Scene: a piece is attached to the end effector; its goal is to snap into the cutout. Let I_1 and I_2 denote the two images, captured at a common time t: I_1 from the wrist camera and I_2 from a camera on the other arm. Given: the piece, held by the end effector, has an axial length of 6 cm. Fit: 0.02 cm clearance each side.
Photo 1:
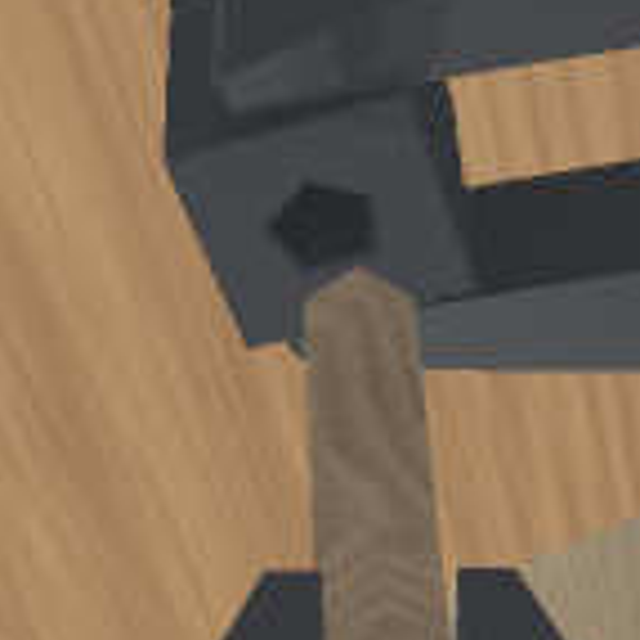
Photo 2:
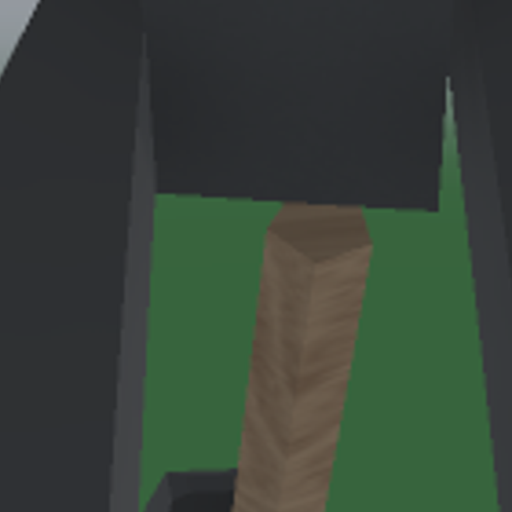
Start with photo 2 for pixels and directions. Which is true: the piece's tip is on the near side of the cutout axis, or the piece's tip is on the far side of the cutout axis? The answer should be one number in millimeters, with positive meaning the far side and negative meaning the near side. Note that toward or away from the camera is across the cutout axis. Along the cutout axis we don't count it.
-2

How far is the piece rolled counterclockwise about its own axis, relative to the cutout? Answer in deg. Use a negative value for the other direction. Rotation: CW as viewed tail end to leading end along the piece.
-17

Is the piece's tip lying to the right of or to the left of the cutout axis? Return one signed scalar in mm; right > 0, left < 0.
1

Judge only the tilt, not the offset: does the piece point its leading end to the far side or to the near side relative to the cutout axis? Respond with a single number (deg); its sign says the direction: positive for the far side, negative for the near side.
1

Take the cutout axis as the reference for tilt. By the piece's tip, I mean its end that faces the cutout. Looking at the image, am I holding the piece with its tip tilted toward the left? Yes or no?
No

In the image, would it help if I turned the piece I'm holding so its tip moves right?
No
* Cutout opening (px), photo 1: (324, 229)
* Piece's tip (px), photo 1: (358, 314)
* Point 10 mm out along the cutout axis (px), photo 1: (328, 301)
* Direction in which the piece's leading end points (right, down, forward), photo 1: [-0.07, -0.63, 0.77]
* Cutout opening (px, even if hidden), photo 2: (307, 114)
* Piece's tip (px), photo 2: (321, 224)
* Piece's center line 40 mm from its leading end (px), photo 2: (280, 496)
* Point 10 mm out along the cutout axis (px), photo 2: (307, 198)
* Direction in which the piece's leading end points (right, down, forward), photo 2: [0.11, -0.82, -0.56]
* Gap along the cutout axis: 11 mm
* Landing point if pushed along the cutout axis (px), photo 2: (322, 132)
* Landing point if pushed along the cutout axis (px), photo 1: (353, 234)

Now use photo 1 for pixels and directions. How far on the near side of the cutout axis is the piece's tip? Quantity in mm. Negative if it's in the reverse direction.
-1
